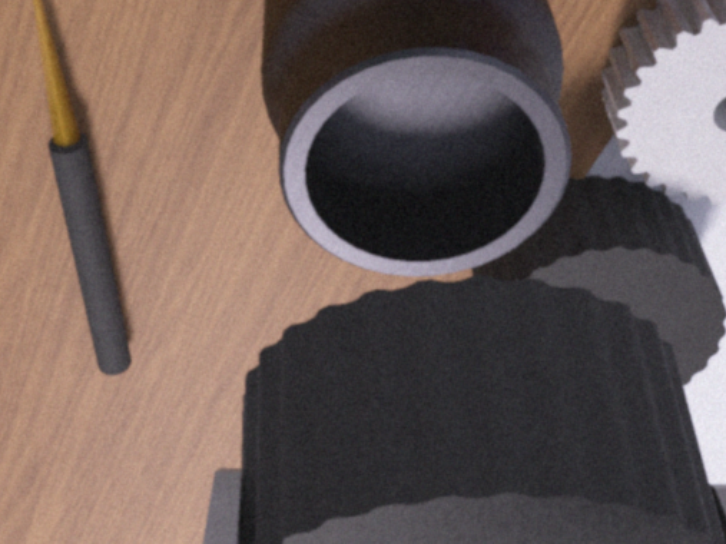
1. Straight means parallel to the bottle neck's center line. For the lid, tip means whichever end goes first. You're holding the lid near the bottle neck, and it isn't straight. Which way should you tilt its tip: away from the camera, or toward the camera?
away

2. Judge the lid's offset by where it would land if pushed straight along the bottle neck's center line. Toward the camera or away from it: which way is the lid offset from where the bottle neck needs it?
Toward

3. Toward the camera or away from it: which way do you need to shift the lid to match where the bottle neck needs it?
Away

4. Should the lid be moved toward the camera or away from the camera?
away from the camera
